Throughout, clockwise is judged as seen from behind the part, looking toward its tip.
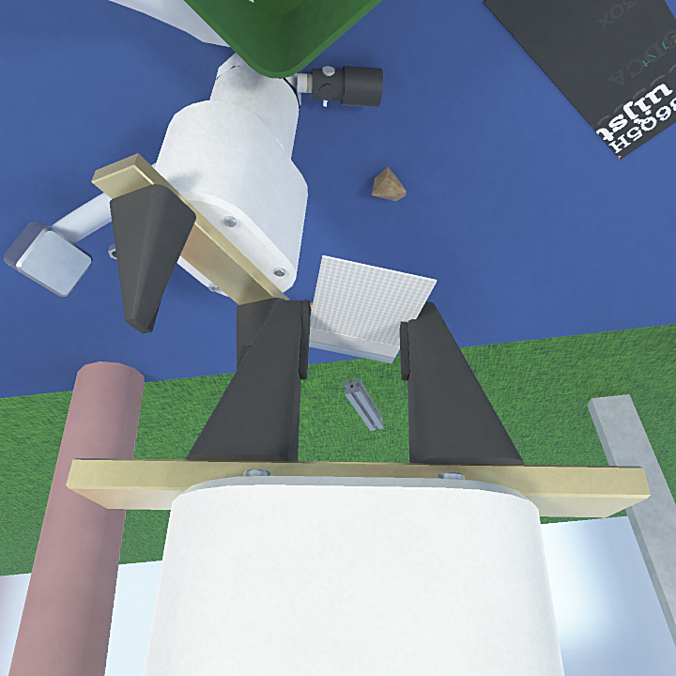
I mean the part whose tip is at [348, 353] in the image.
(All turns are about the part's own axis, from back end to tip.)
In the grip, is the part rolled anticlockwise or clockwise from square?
clockwise
